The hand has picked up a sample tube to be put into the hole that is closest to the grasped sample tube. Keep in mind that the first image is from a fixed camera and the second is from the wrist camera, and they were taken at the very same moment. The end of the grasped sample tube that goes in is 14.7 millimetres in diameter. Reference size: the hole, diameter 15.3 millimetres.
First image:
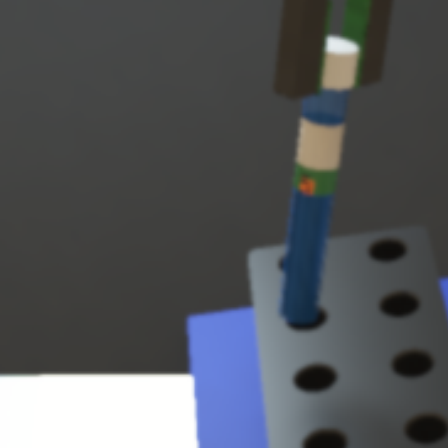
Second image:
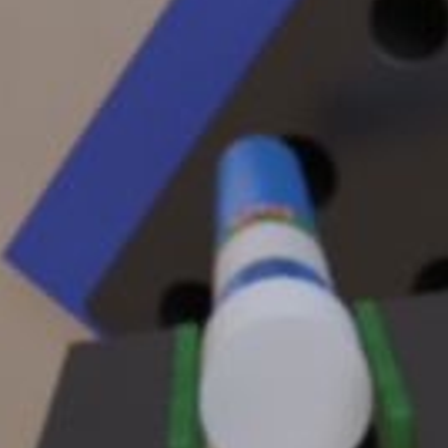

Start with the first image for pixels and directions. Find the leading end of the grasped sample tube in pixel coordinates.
(297, 316)
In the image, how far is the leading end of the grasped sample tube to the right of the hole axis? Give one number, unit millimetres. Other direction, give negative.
-3
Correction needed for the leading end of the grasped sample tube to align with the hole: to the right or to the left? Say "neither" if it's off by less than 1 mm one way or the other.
right
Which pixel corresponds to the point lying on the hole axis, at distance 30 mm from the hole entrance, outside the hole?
(305, 316)
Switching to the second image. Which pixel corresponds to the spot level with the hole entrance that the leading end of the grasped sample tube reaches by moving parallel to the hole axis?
(299, 146)
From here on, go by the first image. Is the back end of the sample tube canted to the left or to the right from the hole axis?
right
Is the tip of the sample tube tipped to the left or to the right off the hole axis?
left
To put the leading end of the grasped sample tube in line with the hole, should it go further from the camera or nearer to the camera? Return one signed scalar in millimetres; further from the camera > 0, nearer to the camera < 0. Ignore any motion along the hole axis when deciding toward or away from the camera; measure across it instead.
-5
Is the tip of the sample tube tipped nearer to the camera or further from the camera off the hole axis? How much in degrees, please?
12 degrees nearer
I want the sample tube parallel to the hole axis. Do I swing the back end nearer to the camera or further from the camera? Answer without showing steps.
nearer
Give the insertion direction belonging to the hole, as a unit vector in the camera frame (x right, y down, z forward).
[0.06, 0.74, 0.67]
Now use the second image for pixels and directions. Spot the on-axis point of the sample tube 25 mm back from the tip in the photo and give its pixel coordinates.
(262, 211)
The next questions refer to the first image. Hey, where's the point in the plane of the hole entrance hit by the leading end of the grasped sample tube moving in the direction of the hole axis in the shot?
(306, 370)
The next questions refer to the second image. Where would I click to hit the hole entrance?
(296, 177)
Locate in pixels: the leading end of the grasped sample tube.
(258, 177)
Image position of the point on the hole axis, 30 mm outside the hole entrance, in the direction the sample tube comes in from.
(248, 215)
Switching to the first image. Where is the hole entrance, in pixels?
(315, 377)
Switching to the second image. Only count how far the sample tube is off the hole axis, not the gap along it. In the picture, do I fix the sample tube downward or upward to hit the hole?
Fix it downward in the picture.
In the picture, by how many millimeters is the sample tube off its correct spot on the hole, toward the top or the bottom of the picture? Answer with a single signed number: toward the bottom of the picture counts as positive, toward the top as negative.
-6 mm
